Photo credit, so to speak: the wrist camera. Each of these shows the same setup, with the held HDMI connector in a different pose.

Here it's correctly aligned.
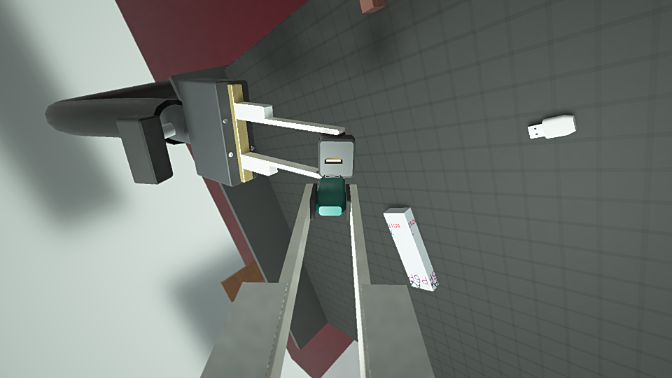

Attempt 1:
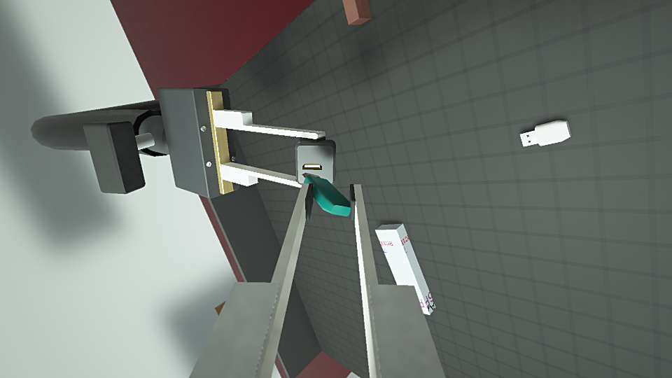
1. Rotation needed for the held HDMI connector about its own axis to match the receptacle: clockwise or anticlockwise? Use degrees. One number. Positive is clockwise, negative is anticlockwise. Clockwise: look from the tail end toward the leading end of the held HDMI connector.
-21
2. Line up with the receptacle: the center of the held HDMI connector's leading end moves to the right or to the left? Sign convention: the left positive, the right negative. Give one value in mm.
1.5
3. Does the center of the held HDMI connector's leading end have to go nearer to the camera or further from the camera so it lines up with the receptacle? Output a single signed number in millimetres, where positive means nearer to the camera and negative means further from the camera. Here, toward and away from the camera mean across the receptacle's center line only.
1.0
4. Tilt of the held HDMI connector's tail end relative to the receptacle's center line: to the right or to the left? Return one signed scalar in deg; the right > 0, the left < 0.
26
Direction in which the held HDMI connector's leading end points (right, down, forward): [-0.41, -0.41, 0.81]

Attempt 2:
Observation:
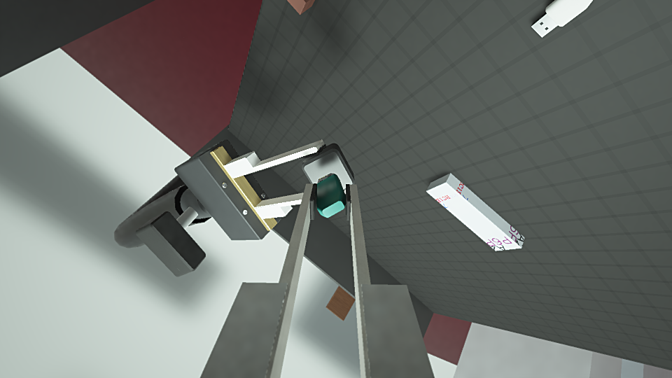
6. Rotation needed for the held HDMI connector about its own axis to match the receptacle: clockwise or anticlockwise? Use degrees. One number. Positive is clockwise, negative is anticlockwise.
1
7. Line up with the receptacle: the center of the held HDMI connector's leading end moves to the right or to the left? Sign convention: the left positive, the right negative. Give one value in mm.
0.0
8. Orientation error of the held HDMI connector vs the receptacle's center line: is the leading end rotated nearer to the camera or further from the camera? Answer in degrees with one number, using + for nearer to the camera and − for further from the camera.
-4
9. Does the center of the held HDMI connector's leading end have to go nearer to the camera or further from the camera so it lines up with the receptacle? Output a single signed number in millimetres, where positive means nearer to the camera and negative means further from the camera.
-4.5
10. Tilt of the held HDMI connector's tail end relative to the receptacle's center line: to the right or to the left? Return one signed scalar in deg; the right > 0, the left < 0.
6
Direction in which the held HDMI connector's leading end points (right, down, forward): [-0.11, -0.37, 0.92]

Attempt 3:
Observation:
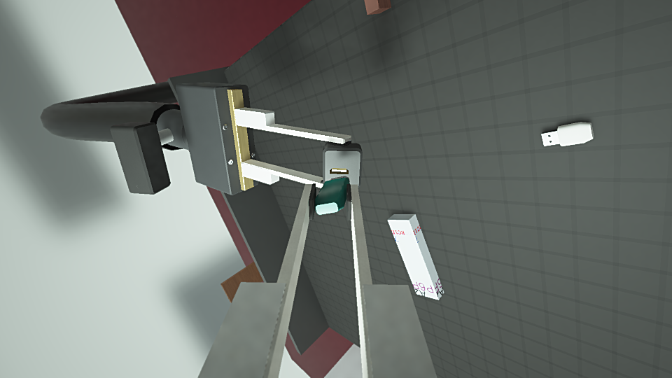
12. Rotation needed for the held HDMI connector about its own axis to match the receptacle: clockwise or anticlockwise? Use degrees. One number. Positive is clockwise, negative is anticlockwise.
15
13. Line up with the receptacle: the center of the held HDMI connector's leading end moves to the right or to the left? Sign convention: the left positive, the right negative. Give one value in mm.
0.1
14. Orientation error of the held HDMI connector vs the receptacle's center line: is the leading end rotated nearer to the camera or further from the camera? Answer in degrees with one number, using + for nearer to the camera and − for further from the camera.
-4
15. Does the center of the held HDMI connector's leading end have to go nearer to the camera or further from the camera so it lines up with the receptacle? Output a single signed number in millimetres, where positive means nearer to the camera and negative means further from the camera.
-1.7
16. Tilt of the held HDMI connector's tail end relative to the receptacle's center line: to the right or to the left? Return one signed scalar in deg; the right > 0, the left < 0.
-8
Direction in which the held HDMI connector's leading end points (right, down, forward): [0.15, -0.35, 0.93]
